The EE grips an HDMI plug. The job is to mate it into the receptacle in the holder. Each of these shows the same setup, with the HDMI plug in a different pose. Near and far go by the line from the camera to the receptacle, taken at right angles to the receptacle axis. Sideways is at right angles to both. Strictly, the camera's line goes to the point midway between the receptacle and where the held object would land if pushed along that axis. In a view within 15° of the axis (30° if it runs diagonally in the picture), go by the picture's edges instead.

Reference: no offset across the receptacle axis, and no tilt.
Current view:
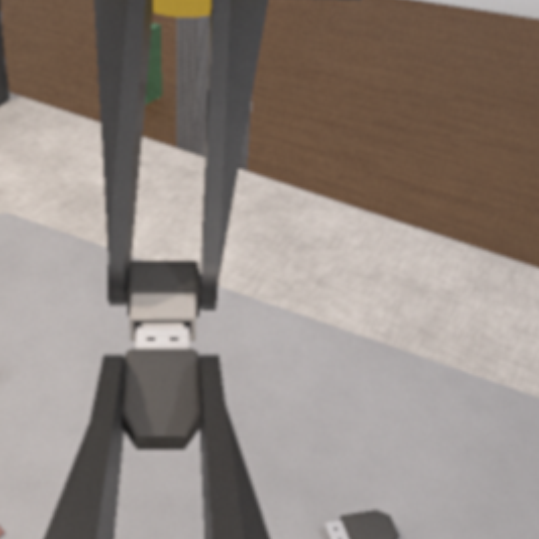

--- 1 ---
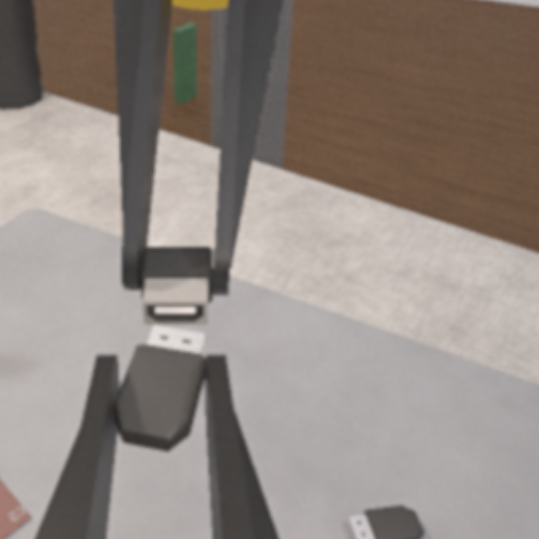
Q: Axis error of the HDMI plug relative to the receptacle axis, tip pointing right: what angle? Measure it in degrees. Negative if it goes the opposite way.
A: +11
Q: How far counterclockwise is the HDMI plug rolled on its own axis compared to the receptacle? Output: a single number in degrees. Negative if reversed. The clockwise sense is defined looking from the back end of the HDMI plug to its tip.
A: -2
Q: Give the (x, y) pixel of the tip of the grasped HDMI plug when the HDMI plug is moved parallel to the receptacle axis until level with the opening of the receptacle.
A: [180, 317]
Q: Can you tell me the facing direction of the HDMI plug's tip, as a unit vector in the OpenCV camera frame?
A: [0.23, -0.55, 0.80]

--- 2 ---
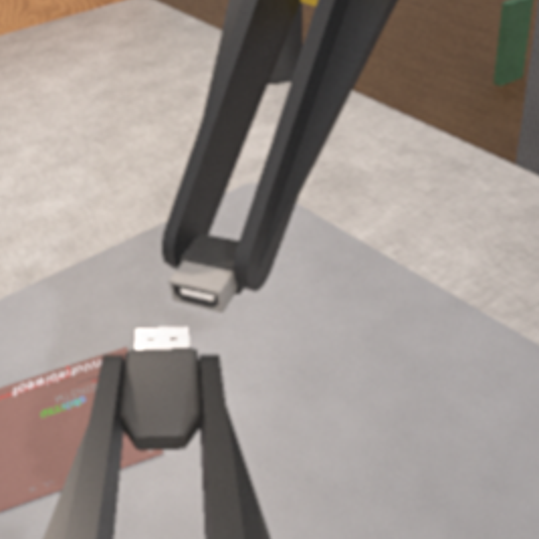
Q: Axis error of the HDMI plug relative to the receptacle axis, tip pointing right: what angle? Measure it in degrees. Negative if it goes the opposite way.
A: -24
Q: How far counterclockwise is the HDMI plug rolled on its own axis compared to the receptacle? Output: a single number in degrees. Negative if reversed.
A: -7
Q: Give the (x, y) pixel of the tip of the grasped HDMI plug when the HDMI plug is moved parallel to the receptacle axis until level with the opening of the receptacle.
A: [204, 274]
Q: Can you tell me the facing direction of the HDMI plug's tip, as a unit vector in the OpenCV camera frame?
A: [0.00, -0.57, 0.82]

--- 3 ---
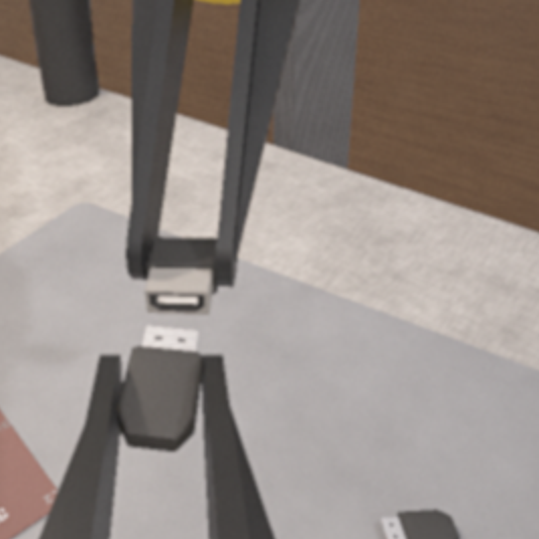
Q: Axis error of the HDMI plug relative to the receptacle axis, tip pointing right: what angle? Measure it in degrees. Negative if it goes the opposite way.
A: 0
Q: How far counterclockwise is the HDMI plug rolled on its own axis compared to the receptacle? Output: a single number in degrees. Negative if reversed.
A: -5
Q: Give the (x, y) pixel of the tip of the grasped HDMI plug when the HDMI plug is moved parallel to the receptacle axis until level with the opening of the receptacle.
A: [177, 306]
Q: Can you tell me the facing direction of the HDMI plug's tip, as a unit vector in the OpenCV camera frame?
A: [0.14, -0.57, 0.81]

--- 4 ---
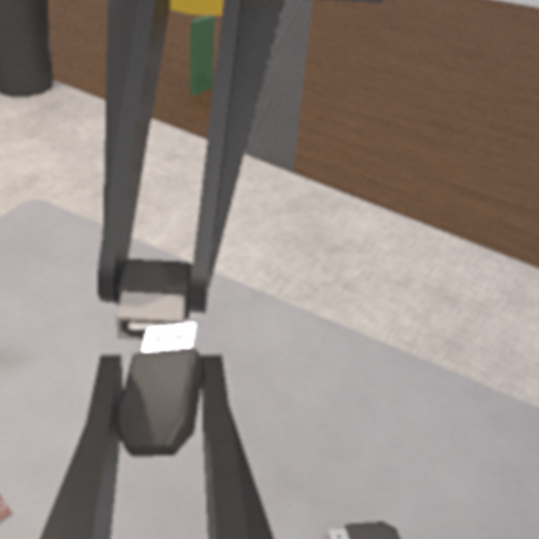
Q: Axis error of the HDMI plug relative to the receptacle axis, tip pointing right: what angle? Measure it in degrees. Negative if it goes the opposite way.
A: +4
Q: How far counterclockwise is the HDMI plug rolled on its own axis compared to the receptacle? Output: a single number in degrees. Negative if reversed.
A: +21
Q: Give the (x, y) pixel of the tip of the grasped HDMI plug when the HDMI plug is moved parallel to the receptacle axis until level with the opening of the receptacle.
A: [175, 325]
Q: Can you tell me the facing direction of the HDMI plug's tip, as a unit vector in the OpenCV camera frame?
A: [0.17, -0.67, 0.72]

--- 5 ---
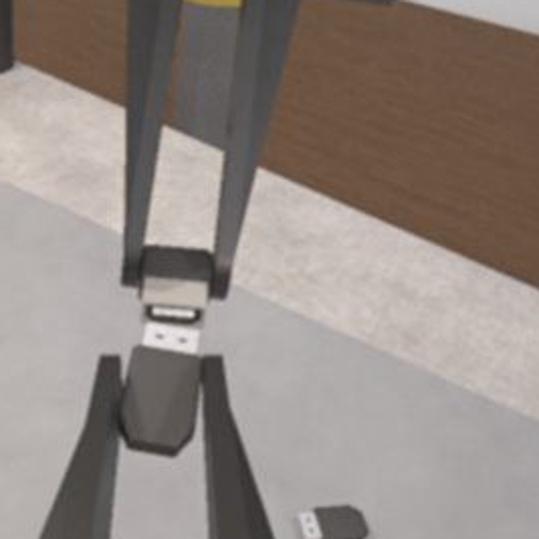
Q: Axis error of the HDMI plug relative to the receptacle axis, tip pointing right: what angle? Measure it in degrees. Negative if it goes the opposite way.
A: +6
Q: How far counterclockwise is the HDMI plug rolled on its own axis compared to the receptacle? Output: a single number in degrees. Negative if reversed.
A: -1
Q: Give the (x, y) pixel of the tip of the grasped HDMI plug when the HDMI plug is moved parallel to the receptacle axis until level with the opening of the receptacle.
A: [173, 315]
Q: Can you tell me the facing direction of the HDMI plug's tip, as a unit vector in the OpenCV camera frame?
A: [0.14, -0.64, 0.76]

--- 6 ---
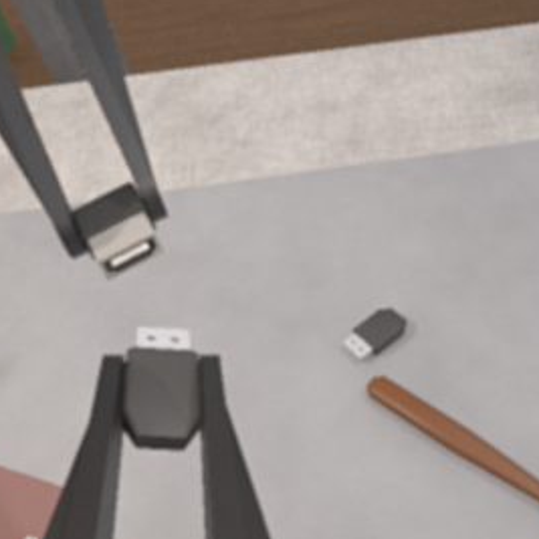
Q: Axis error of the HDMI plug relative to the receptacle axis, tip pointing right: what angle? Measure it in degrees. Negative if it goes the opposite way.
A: +19
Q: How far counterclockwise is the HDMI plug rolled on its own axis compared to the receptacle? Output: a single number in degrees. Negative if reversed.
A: -24
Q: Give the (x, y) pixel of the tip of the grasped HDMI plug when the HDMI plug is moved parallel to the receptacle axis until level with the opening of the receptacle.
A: [139, 285]
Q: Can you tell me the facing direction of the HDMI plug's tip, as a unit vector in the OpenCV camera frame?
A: [0.00, -0.57, 0.82]

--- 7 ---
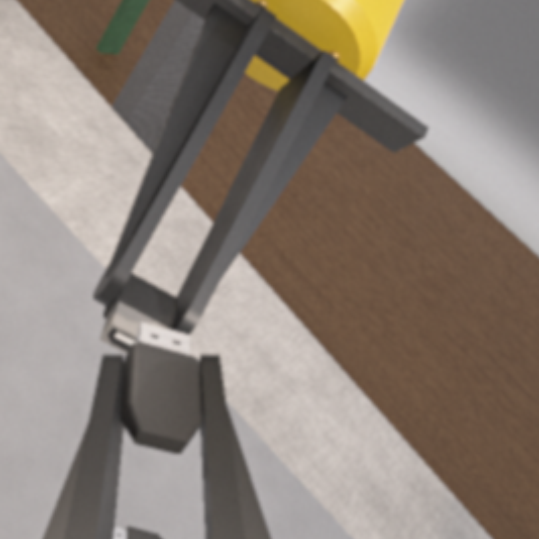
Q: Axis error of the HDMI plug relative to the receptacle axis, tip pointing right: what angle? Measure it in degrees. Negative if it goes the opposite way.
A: -8
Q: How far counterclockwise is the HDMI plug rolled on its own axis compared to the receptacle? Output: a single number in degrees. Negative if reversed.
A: +9
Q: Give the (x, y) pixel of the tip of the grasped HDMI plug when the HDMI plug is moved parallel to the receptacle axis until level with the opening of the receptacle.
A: [169, 302]
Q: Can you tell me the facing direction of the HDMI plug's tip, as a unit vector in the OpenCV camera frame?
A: [0.00, -0.57, 0.82]
